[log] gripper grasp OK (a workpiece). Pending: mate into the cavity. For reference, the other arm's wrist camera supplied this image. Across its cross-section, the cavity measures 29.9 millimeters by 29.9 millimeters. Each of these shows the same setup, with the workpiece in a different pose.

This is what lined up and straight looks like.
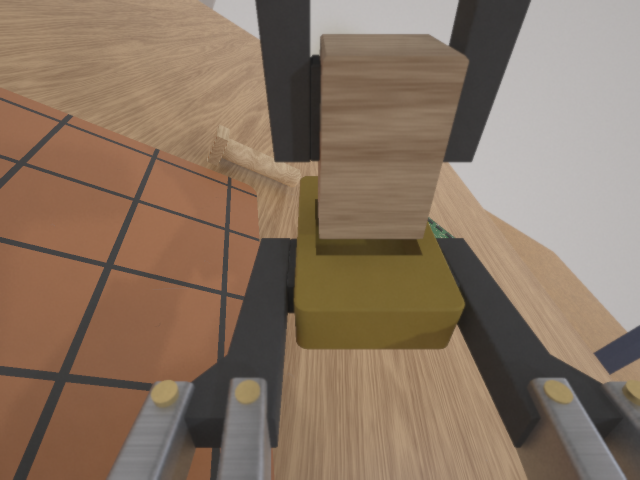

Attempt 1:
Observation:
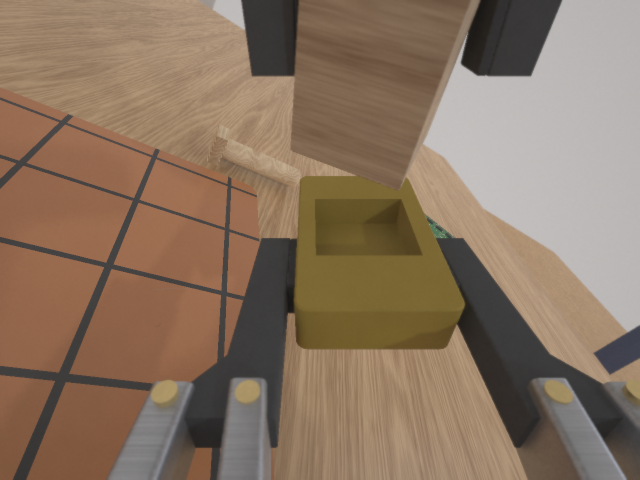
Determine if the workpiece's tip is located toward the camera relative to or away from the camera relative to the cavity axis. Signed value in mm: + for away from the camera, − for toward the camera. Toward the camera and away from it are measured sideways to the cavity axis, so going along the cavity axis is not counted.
-1
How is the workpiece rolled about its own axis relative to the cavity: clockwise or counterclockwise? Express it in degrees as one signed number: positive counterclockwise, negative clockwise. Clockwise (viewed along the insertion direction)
-26
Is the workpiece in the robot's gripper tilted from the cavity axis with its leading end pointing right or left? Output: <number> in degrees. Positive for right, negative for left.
-7

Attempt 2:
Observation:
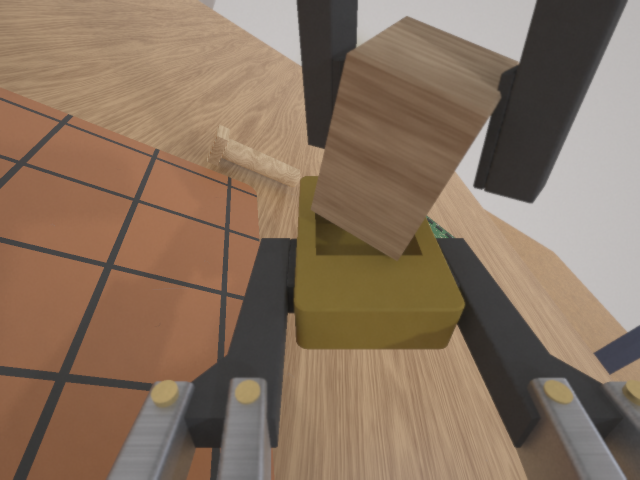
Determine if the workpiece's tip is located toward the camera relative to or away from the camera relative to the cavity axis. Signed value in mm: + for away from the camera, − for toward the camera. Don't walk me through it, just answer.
1
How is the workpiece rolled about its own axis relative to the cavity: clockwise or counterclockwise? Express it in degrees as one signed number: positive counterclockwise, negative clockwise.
-32
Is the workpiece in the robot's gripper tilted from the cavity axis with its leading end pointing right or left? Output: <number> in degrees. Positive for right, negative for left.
-12

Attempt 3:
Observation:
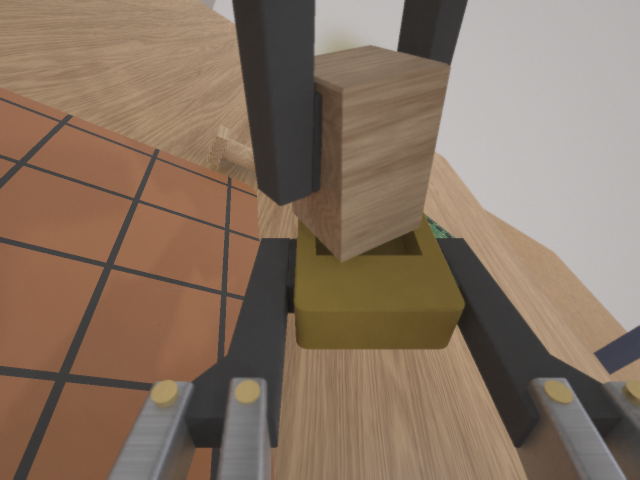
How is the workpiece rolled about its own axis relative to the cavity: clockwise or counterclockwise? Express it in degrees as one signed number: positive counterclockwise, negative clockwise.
30
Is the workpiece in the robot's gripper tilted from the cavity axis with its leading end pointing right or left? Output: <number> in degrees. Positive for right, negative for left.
3

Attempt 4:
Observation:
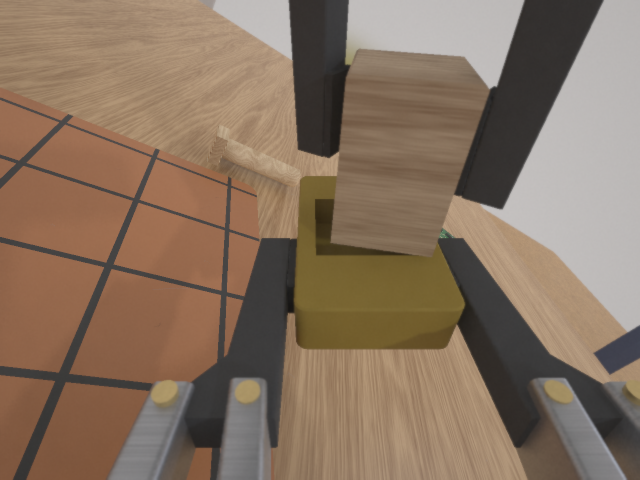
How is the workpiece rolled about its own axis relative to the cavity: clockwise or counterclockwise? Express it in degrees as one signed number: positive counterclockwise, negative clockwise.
-10
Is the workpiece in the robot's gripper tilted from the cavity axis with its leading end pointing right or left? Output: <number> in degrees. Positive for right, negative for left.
-2

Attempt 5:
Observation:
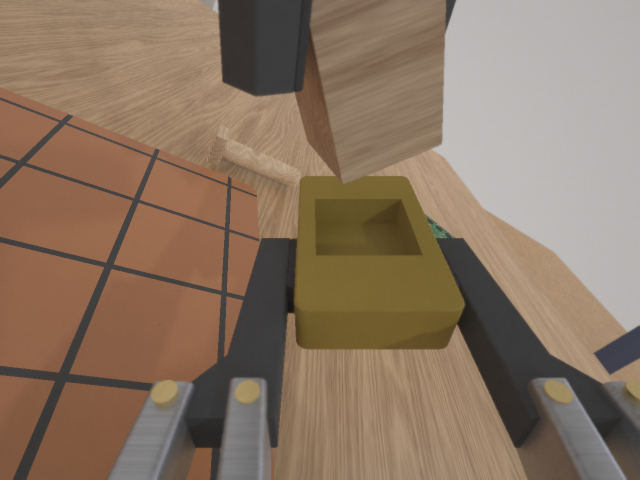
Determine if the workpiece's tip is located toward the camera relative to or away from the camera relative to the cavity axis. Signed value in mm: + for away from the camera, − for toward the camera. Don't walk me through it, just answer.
6
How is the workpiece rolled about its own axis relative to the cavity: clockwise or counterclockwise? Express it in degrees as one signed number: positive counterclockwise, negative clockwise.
19
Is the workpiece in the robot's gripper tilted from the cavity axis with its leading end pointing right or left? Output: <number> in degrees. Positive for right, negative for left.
12

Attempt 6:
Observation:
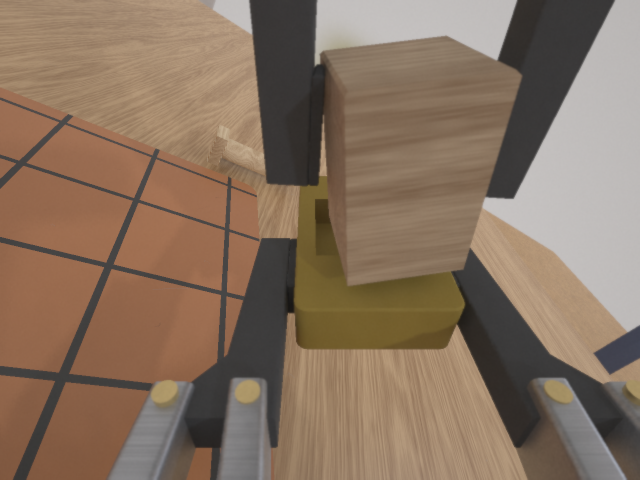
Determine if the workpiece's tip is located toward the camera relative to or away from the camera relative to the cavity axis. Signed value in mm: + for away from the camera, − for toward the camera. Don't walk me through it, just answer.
-14
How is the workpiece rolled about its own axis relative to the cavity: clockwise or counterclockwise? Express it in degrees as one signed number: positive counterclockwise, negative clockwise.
7
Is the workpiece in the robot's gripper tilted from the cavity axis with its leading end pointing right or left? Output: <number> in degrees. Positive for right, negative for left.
4

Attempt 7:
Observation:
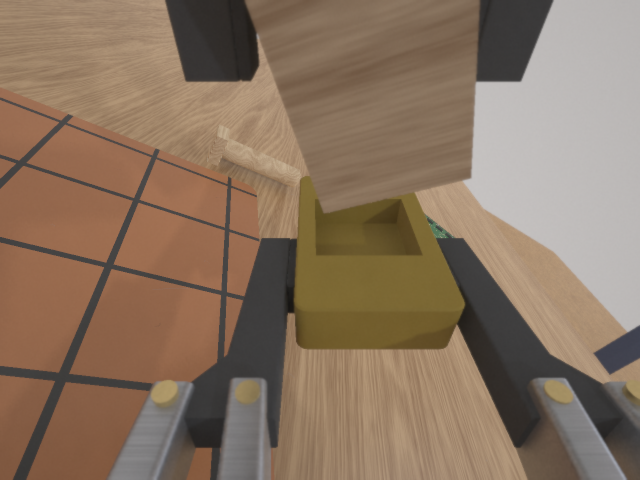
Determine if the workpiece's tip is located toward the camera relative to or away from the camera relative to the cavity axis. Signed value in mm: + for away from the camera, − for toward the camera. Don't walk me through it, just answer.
-16
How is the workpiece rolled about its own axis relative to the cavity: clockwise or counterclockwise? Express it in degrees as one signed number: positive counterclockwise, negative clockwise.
0
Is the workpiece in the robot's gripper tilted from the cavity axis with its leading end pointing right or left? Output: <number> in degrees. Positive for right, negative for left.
15
